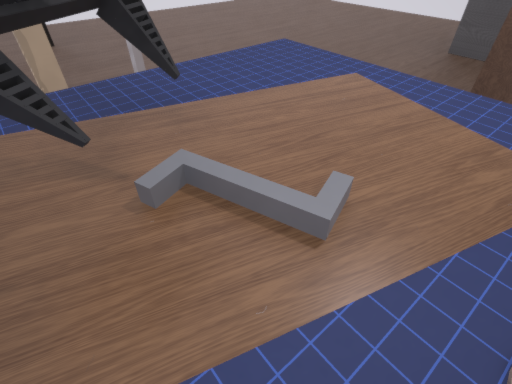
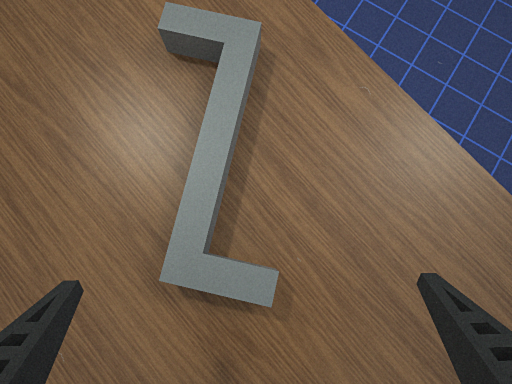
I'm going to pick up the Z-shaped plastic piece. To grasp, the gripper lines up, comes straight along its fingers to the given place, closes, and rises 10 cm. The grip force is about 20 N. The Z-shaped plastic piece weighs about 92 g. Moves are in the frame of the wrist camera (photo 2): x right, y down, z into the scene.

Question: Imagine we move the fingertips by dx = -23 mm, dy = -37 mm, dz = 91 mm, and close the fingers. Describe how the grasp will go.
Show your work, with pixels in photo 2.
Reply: Open fingertips: (127, 178) and (303, 176)
Their height above the table: 7 mm
Way in: clear.
The fingers overlap it by 25 mm from their tips.
Width at the pads: 23 mm
Once gripped, the pads press on it head-on.
Weight: about 92 g
Center of mass: (216, 148)
The pads can hold that.
Answer: It's held firmly, and lifts cleanly.

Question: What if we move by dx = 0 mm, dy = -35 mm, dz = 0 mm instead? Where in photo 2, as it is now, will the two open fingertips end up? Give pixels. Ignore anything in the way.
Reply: (81, 171) and (418, 166)

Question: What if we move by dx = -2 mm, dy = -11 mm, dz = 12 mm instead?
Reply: (95, 242) and (395, 236)

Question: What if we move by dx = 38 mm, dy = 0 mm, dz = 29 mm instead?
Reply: (216, 264) and (476, 259)

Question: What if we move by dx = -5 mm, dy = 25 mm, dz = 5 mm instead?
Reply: (74, 356) and (394, 348)
